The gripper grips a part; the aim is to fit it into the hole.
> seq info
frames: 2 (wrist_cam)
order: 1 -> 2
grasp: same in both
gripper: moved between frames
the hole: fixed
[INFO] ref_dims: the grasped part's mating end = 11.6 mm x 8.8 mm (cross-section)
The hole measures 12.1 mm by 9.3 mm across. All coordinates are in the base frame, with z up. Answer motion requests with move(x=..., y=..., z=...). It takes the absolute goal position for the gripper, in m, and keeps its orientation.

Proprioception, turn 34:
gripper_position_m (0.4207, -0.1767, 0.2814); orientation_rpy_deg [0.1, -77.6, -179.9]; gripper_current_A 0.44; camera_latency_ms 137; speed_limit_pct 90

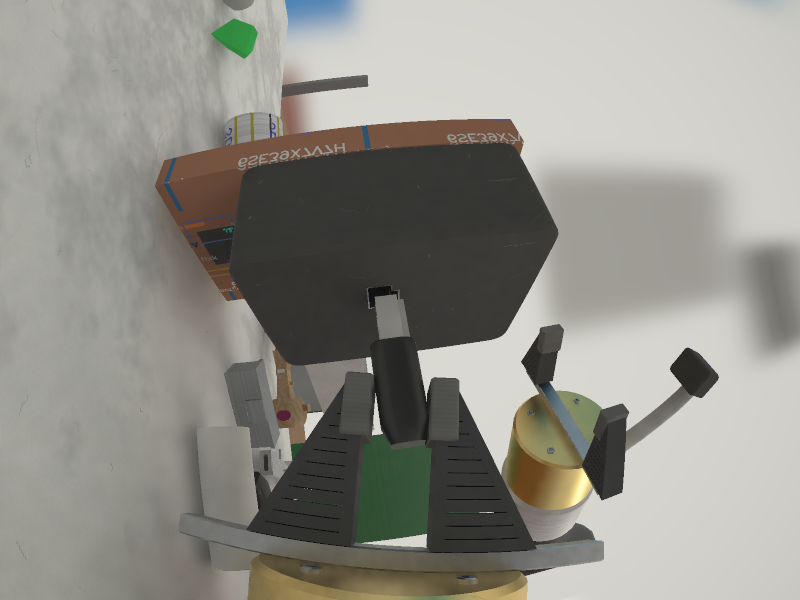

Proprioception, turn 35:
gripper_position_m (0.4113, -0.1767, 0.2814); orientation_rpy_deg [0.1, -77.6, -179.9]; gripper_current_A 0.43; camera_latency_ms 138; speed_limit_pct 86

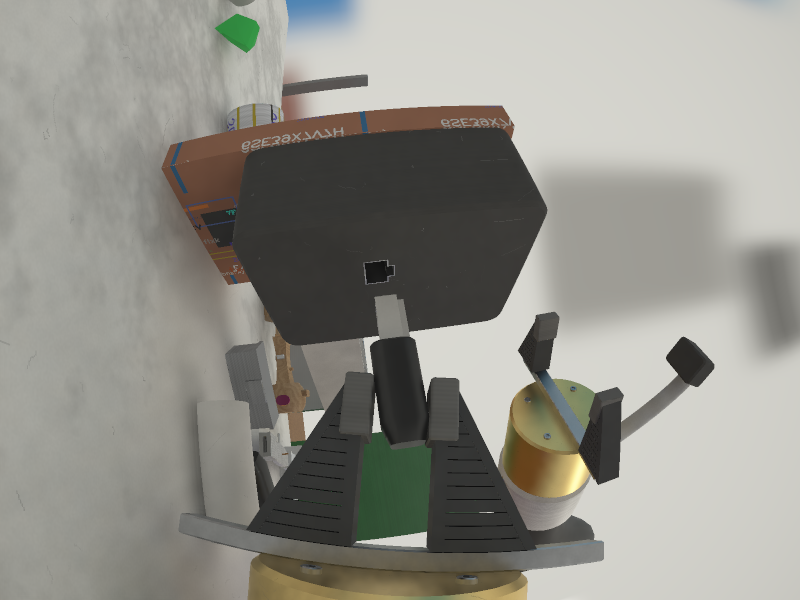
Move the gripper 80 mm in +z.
move(x=0.4113, y=-0.1767, z=0.3614)
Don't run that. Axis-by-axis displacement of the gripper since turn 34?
(-0.0094, 0.0000, 0.0000)
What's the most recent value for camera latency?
138 ms
